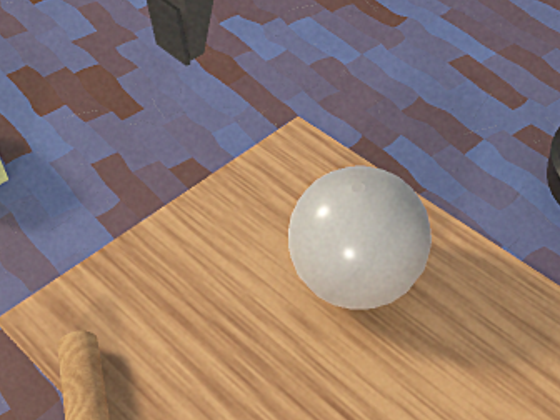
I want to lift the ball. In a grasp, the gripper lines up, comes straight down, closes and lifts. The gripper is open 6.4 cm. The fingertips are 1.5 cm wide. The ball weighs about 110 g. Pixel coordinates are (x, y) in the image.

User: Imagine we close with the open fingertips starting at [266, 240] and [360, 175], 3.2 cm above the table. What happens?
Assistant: It slips out as the fingers close.
